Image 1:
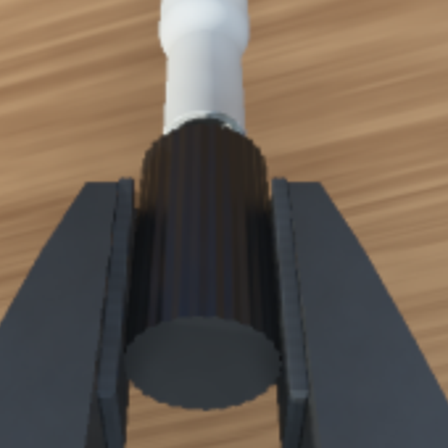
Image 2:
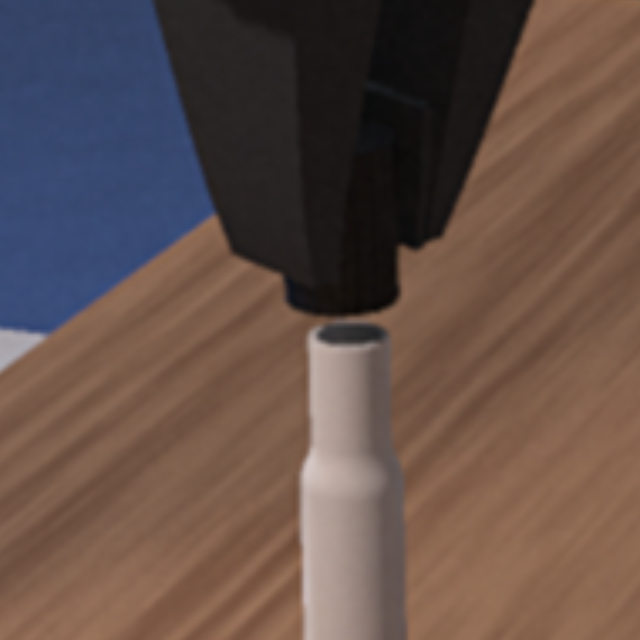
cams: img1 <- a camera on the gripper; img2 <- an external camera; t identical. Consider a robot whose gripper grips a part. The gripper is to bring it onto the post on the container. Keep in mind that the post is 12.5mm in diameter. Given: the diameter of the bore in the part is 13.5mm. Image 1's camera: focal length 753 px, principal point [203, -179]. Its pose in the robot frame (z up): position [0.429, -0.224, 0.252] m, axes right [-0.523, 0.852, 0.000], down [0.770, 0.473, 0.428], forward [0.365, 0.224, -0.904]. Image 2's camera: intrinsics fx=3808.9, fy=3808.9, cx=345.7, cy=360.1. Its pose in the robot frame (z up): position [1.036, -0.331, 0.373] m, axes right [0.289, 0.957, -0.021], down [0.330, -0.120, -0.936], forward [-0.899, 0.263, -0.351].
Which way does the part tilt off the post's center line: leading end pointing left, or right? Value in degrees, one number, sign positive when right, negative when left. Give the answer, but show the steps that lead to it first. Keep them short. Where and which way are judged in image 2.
Leading end at [342, 297]
10 mm back along its center line: [340, 236]
If it were straight, that would be at [340, 236]
The difference has a component of 0.4 px left
At about 6.55 px/mm, that's 0.4 / 6.55 = 0.1 mm
Its back end leans asin(0.1 / 10) = 1° that way, so its leading end points right
Answer: 1
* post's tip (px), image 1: [204, 142]
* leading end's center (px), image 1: [204, 169]
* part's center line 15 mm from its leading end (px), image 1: [203, 271]
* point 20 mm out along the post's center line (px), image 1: [205, 271]
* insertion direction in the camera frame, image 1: [0.00, -0.43, 0.90]
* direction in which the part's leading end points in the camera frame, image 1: [0.01, -0.43, 0.90]
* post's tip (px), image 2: [349, 334]
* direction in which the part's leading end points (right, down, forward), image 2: [0.03, 0.93, 0.36]
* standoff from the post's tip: 5.7 mm
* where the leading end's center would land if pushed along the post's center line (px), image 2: [343, 333]
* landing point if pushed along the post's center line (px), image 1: [204, 136]
